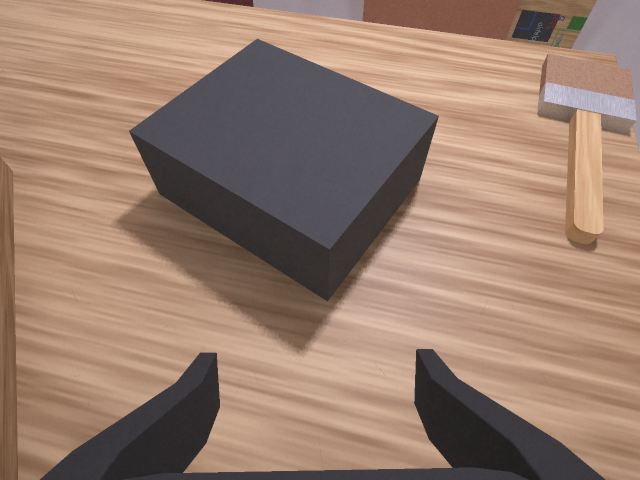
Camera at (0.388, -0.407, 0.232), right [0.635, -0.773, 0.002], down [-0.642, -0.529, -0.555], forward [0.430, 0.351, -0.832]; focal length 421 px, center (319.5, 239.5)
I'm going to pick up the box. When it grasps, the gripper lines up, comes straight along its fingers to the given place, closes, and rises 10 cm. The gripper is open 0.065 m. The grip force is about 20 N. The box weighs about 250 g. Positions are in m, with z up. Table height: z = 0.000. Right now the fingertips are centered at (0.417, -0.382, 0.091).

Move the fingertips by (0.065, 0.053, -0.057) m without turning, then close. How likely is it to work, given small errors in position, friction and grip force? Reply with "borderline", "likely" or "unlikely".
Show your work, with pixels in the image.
Open fingertips: (259, 253) and (377, 252)
Their height above the table: 0.034 m
Way in: clear.
The fingers overlap it by 0.027 m from their tips.
They meet a corner or a slope.
That's too steep for friction to hold.
Answer: unlikely

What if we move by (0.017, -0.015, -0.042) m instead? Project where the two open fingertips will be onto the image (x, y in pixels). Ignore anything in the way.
(294, 399) and (449, 397)

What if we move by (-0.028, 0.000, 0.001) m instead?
(148, 453) and (365, 449)
